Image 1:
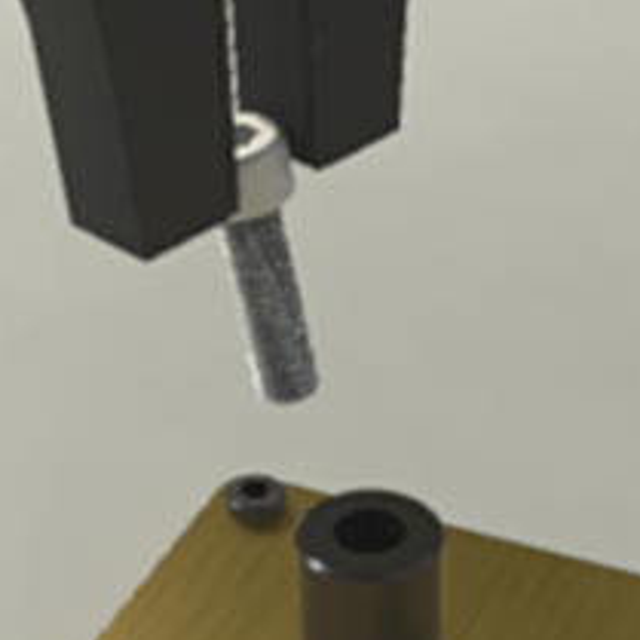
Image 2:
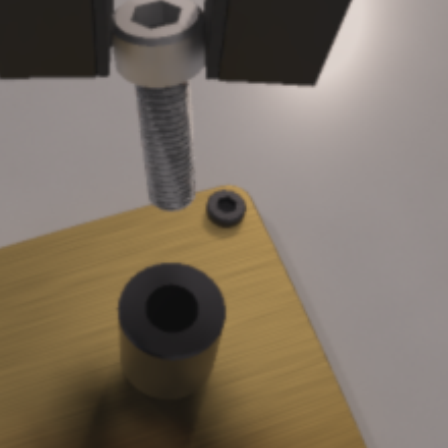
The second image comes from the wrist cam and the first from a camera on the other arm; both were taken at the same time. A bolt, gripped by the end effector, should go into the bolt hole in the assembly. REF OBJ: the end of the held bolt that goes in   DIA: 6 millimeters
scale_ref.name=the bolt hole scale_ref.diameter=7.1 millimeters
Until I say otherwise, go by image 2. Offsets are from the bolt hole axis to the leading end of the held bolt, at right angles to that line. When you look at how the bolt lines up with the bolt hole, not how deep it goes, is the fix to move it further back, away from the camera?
No

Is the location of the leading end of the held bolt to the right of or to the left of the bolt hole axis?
Left

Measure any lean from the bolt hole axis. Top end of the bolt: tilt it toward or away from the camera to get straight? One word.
toward

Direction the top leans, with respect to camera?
Away from the camera.
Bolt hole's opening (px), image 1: x=369, y=531
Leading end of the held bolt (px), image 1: x=289, y=389
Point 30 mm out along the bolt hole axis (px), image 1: x=366, y=257
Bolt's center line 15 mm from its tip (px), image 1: x=257, y=251
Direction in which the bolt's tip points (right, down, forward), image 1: [0.19, 0.79, 0.58]
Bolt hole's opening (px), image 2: x=172, y=308
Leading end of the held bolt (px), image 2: x=172, y=194
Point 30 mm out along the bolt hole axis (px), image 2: x=185, y=169
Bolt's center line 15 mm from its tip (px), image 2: x=164, y=101
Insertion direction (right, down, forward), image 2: [-0.03, 0.39, 0.92]
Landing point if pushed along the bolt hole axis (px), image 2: x=168, y=244
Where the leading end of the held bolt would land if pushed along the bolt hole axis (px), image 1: x=293, y=491
